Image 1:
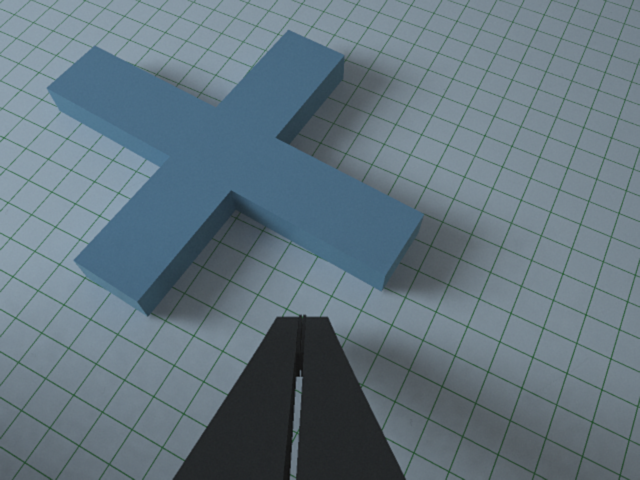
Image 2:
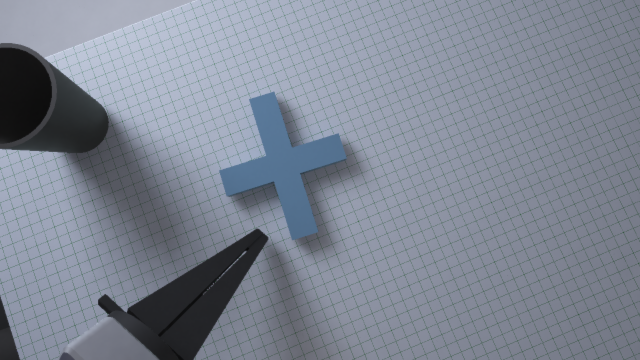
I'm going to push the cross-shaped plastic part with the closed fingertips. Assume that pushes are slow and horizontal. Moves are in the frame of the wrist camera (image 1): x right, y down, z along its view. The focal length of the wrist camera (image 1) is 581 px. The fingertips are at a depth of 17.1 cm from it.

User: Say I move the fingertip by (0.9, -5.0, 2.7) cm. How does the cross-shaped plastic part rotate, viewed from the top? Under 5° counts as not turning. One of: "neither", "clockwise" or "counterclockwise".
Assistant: counterclockwise

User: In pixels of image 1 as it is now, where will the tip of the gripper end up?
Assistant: (332, 166)

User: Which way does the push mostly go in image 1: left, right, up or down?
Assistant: up
